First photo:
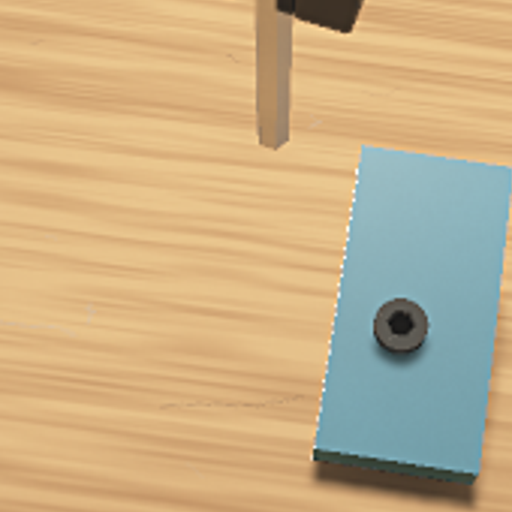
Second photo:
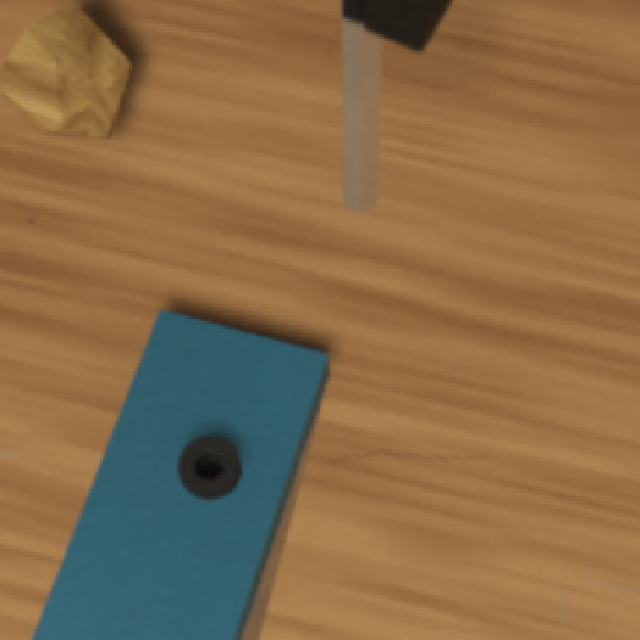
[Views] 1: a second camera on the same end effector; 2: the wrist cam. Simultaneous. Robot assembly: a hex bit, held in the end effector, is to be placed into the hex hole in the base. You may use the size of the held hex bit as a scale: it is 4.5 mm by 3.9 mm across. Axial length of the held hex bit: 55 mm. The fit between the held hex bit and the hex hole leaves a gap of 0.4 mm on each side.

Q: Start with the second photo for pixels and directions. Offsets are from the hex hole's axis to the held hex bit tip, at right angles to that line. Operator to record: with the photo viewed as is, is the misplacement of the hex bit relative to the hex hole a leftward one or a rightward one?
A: Rightward
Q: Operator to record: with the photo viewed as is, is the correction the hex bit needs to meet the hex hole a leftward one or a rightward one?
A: Leftward
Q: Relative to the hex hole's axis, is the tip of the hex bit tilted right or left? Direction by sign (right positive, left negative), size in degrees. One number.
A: 0
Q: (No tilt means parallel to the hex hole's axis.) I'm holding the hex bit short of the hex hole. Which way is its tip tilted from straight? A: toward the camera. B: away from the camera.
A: A
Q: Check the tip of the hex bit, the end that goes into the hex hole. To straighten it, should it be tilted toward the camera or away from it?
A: Away from it
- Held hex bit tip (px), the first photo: [272, 136]
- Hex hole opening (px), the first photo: [401, 323]
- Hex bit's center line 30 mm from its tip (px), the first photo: [273, 17]
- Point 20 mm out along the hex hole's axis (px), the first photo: [411, 286]
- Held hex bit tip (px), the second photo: [360, 198]
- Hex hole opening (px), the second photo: [209, 464]
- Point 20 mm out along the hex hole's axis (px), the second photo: [197, 421]
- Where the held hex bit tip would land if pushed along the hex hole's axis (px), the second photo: [358, 456]
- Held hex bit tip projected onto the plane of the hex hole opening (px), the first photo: [273, 346]
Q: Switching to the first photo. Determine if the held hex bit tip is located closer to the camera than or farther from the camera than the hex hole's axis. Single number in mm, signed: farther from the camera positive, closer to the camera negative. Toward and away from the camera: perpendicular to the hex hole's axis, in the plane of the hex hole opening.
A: -8
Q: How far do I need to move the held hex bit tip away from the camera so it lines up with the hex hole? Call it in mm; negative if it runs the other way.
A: +8
